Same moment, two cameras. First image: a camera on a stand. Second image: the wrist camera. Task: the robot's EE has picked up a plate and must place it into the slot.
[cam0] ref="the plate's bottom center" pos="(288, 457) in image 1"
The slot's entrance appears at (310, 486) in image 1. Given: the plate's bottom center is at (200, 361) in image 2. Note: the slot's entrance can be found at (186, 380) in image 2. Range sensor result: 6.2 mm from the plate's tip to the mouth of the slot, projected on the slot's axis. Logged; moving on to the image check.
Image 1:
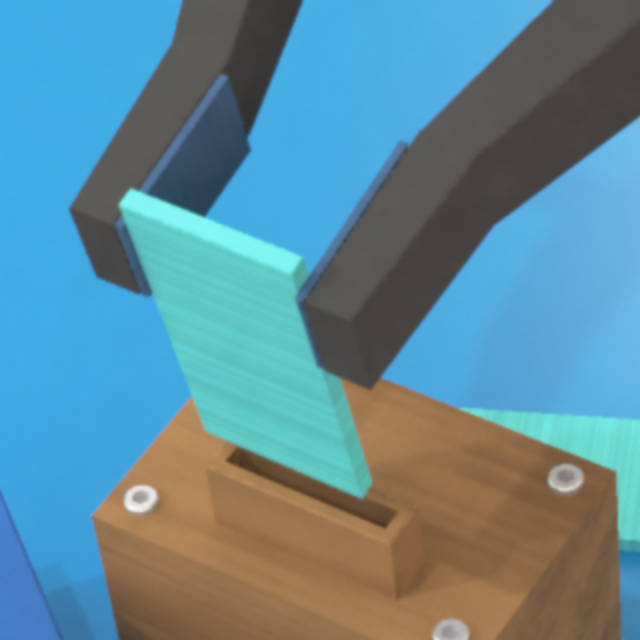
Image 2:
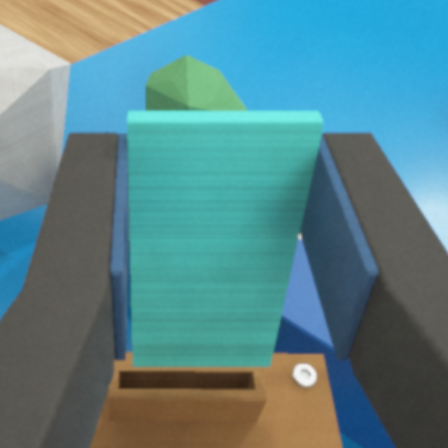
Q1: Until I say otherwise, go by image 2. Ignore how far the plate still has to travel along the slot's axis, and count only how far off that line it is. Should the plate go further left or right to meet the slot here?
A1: left
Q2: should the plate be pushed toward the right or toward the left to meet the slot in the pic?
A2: toward the left
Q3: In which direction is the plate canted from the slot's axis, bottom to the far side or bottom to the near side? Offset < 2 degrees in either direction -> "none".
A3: near side
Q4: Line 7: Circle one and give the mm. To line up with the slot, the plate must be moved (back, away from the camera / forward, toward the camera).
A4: Forward, toward the camera, 1.8 mm
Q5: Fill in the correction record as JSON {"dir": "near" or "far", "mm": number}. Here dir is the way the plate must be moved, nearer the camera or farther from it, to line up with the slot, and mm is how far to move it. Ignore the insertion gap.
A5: {"dir": "near", "mm": 1.8}
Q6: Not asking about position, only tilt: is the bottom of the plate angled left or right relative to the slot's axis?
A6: right
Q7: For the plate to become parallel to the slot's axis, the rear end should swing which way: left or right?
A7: right
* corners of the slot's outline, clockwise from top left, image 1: (238, 444), (399, 511), (385, 529), (224, 461)
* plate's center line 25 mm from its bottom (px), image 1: (255, 362)
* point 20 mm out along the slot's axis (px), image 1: (298, 392)
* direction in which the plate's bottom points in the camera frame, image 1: [0.21, 0.51, 0.84]
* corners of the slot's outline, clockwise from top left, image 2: (118, 370), (253, 371), (255, 389), (118, 388)
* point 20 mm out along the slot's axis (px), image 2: (194, 335)
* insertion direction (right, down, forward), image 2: [-0.02, 0.65, 0.76]
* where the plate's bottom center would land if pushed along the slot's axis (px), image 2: (198, 374)
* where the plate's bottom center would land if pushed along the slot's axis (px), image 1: (292, 486)
